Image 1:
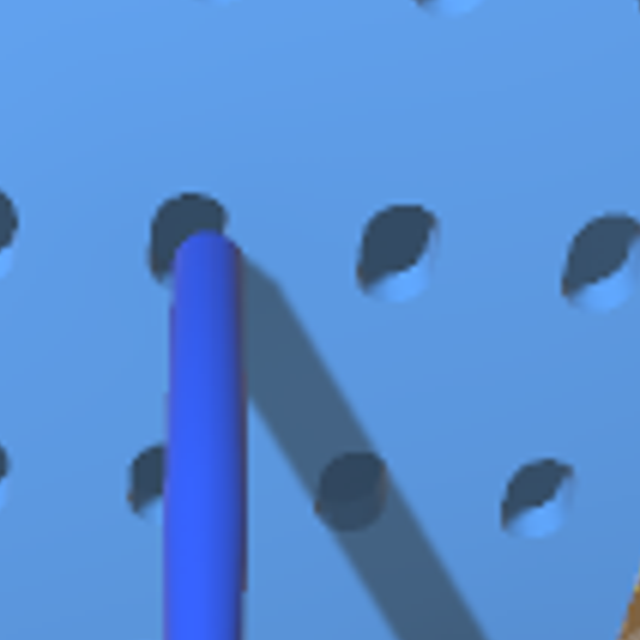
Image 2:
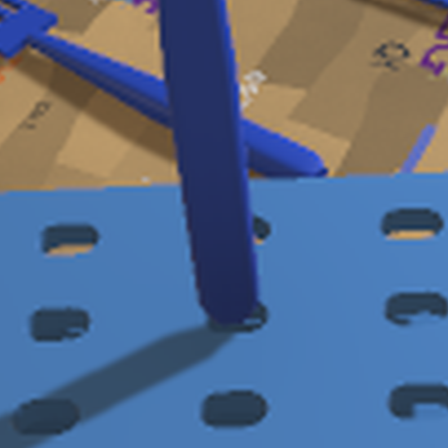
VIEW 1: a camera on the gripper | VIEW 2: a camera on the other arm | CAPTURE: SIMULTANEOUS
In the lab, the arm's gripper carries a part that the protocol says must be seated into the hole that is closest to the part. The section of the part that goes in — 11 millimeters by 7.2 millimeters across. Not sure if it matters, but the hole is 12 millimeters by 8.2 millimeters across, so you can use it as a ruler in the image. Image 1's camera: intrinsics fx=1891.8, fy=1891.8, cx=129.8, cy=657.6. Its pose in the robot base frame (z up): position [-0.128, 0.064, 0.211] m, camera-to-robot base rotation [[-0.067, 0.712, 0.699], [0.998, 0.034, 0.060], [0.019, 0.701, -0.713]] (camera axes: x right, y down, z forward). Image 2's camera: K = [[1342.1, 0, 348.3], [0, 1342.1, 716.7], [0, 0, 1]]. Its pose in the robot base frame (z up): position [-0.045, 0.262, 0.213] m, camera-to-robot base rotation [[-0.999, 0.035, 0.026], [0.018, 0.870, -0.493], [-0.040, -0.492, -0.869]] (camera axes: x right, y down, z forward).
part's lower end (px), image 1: [207, 259]
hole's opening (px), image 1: [189, 244]
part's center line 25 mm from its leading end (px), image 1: [206, 401]
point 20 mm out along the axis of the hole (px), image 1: [197, 356]
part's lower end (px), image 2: [231, 316]
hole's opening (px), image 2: [235, 316]
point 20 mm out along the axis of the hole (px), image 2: [222, 225]
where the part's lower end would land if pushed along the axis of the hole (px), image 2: [232, 324]
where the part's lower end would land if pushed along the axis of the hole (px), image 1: [206, 249]
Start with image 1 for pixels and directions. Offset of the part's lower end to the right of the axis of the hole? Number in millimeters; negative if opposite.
1.8
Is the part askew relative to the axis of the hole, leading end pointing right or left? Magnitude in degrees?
right, 3.0 degrees
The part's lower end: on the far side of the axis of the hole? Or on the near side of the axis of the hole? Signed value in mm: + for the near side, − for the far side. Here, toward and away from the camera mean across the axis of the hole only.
-0.8
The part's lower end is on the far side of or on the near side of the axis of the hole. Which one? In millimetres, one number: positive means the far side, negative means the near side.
0.8
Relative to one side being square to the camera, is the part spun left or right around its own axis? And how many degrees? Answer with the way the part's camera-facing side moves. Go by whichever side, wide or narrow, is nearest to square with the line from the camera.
right, 4.1 degrees
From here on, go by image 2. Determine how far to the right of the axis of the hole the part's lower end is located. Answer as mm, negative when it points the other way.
-0.8
